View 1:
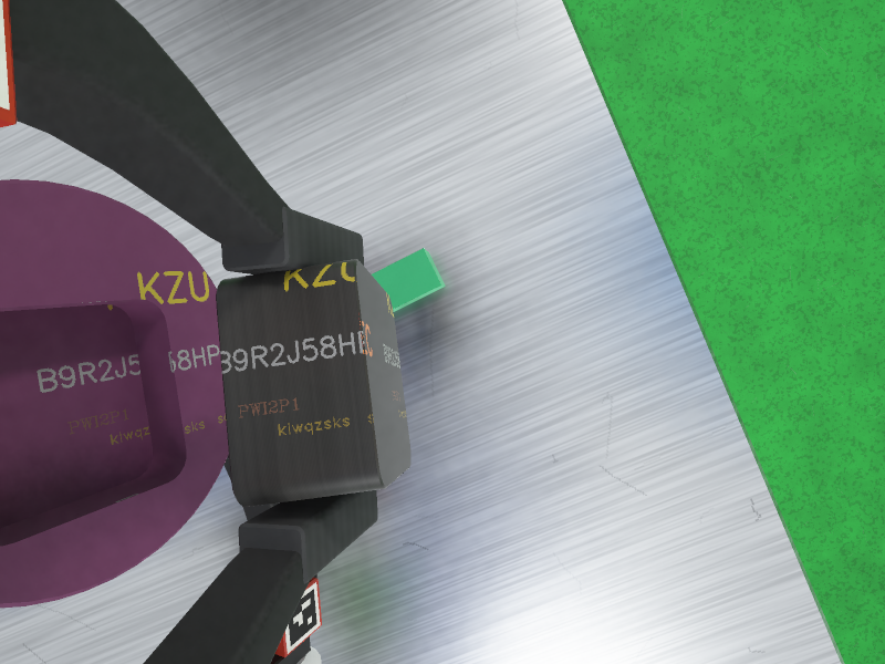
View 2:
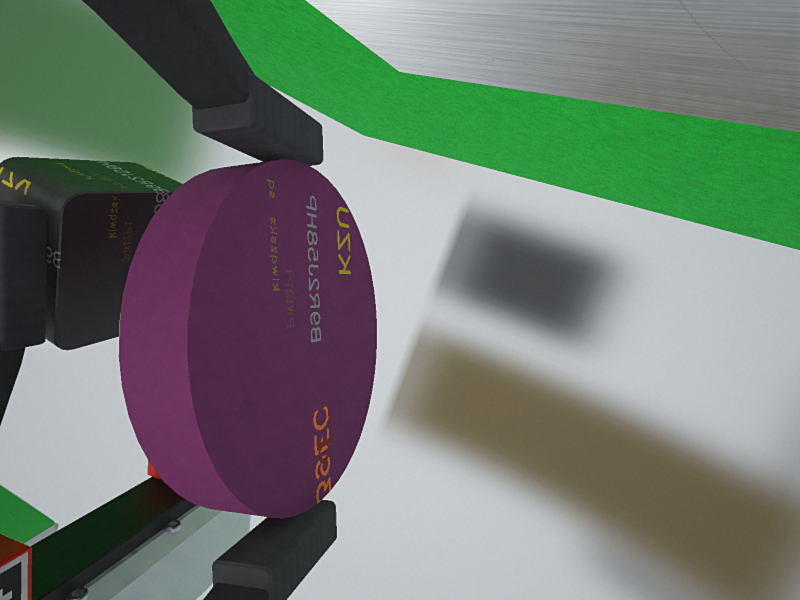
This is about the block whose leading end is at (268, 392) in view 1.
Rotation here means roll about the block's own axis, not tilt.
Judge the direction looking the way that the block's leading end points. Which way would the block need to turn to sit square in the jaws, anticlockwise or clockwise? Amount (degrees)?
8° anticlockwise

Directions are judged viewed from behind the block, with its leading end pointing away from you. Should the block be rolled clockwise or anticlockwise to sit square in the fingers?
anticlockwise

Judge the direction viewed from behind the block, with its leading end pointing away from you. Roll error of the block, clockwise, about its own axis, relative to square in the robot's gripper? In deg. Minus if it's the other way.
8

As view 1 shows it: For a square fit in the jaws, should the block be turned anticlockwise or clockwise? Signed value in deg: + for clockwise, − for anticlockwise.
-8

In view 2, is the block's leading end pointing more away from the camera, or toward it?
toward
